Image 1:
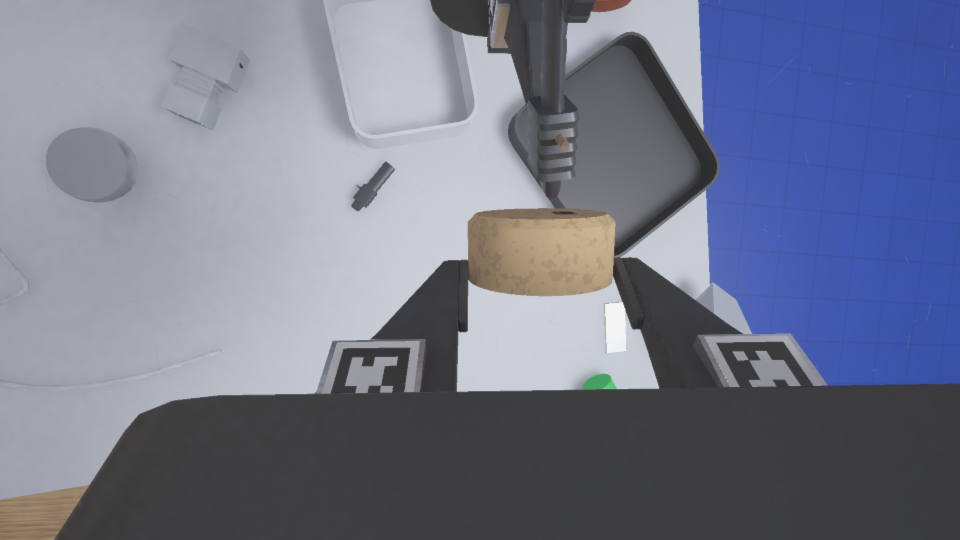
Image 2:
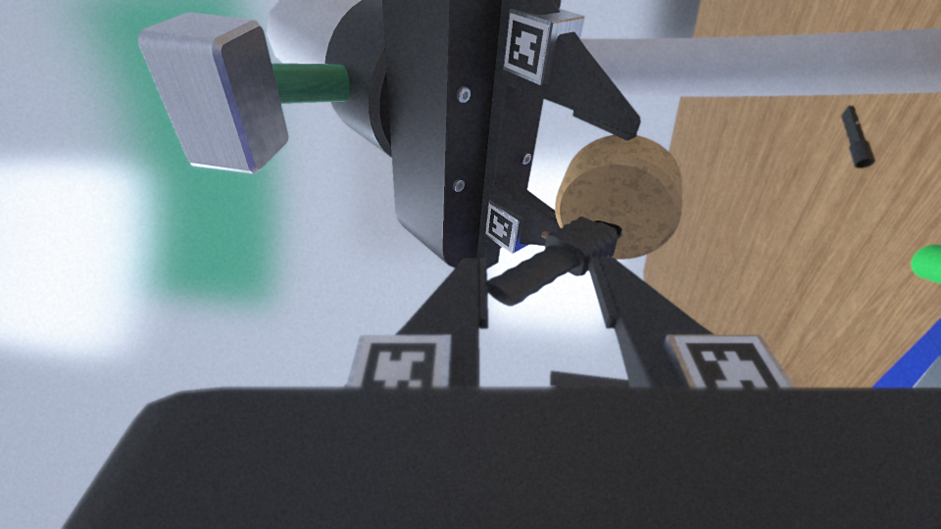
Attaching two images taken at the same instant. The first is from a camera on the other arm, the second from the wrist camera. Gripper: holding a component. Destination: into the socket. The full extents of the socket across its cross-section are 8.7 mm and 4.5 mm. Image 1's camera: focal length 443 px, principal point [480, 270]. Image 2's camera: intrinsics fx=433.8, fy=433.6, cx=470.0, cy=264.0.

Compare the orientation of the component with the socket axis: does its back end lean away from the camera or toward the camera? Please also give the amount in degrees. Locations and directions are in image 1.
Toward, 27°
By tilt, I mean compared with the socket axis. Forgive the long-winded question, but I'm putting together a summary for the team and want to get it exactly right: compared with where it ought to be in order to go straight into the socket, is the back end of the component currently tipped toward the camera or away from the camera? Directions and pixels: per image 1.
Toward
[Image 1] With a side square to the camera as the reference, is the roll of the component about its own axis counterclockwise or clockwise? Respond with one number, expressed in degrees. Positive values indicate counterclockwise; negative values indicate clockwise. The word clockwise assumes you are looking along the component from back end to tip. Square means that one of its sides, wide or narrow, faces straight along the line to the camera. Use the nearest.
+15
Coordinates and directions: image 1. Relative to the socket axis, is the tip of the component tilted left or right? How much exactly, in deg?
Left, 1°
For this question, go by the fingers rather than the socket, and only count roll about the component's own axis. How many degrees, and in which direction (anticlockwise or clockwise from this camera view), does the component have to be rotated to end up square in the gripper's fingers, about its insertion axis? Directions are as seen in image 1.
3°, anticlockwise
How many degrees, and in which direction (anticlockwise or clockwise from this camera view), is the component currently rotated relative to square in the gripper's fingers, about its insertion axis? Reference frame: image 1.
3°, clockwise
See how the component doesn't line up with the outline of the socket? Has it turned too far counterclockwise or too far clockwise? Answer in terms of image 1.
counterclockwise
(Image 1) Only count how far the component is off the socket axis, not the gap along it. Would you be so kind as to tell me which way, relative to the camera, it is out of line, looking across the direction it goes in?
Toward the camera
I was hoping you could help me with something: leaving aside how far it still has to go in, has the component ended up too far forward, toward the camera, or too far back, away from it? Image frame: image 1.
forward
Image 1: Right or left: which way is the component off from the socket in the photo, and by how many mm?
Left, 3.5 mm
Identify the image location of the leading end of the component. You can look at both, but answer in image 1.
[549, 191]
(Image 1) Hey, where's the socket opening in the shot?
[564, 212]
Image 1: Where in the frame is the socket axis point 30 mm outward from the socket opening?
[567, 79]
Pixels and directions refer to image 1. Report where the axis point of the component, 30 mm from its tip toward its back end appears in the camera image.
[553, 55]
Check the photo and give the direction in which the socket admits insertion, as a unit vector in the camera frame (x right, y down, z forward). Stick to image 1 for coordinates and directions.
[0.01, 0.98, 0.21]
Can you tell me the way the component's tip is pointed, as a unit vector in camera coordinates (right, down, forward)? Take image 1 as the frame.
[0.07, 0.78, 0.63]
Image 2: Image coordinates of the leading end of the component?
[607, 229]
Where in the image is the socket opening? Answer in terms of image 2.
[605, 229]
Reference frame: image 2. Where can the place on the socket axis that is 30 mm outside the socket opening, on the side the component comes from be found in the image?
[590, 296]
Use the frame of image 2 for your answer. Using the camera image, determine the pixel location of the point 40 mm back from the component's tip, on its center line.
[512, 286]
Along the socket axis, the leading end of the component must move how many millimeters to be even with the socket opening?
5.1 mm
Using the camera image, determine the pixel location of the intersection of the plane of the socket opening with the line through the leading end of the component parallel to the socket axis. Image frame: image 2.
[609, 220]
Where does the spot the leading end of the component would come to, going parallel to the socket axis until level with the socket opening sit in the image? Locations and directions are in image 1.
[549, 213]
